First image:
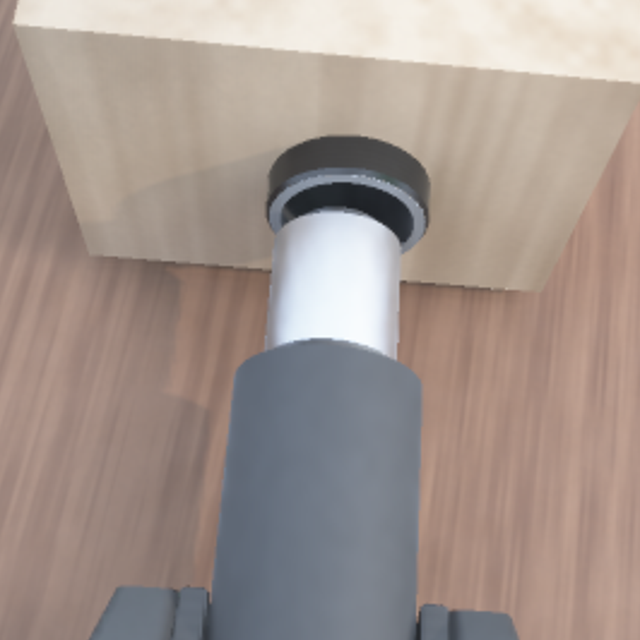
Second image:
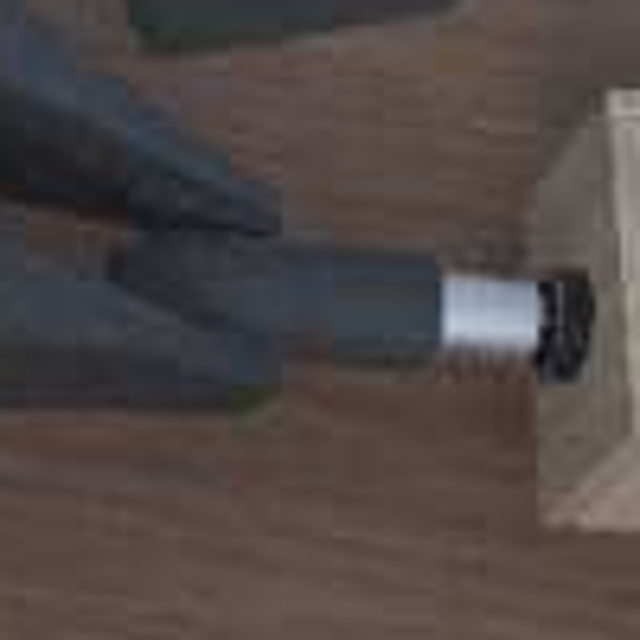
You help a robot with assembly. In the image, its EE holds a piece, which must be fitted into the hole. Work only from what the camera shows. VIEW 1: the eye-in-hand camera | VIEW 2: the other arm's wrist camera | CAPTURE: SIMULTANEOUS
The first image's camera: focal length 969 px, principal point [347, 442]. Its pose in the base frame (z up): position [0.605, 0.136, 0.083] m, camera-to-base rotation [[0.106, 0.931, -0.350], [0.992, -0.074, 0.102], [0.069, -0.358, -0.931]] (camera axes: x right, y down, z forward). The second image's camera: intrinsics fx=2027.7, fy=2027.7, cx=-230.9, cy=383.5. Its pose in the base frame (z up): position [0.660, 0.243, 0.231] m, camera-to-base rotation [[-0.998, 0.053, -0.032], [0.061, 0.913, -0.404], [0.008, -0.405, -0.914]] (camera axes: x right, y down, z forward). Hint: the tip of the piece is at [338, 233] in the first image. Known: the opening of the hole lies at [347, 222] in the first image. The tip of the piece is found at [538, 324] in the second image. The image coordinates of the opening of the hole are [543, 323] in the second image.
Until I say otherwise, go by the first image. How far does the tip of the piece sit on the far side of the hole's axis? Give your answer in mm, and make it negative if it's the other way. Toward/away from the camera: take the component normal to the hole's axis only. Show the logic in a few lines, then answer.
The first image: tip at [338, 233], hole at [347, 222]
The second image: tip at [538, 324], hole at [543, 323]
Let g be the gap along the axis, d the offset away from the first image's camera, and s the offset to the right in the first image
s ≈ -0.6 mm
In the first image it looks 0.9 mm out along the axis: 0.83 g + 0.56 d = 0.9
In the second image it looks 0.1 mm across the axis (down is positive): 0.49 d + 0.87 s = 0.1
Solving: g = 0.2 mm, d = 1.3 mm
Answer: 1.3
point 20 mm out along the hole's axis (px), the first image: [332, 452]
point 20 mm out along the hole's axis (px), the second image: [373, 308]
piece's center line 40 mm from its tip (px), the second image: [200, 293]
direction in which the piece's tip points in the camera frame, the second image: [1.00, 0.09, -0.03]
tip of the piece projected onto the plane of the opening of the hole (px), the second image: [539, 324]
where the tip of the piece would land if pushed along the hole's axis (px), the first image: [338, 231]

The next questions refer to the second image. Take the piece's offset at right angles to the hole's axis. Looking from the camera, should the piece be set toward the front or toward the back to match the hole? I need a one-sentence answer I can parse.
It should be set toward the front.

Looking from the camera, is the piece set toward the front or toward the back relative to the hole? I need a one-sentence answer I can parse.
It is set toward the back.
